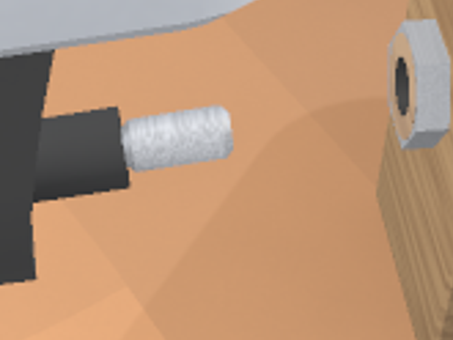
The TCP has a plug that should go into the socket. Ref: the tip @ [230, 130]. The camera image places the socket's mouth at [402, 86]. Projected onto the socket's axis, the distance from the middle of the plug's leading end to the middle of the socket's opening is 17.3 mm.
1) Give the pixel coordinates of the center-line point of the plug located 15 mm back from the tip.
[85, 153]
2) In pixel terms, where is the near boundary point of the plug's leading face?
[231, 130]
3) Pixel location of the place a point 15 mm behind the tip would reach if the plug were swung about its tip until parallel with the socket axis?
[83, 141]
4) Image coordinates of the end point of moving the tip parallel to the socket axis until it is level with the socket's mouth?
[400, 117]
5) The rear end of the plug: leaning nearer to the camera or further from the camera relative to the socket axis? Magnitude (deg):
Further, 5 degrees
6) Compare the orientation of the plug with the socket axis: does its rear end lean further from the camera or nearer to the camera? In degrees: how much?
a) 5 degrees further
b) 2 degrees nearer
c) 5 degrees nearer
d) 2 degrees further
a
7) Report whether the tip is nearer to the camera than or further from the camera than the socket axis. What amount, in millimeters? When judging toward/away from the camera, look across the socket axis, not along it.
Further, 1.6 mm
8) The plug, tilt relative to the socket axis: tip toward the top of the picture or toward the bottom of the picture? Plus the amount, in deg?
Up, 5 degrees
